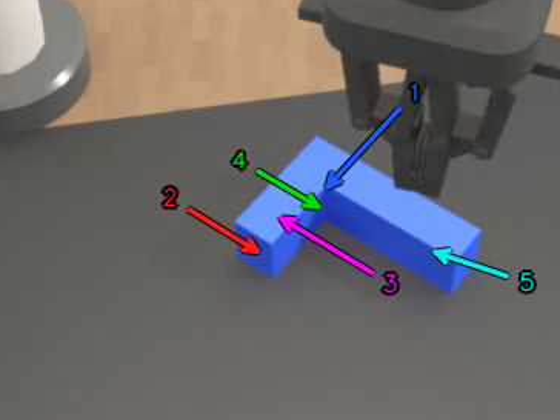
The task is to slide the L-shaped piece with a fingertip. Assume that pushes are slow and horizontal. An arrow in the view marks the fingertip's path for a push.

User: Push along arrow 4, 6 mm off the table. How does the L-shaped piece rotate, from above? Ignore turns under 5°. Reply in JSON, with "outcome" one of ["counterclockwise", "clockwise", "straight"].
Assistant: {"outcome": "straight"}
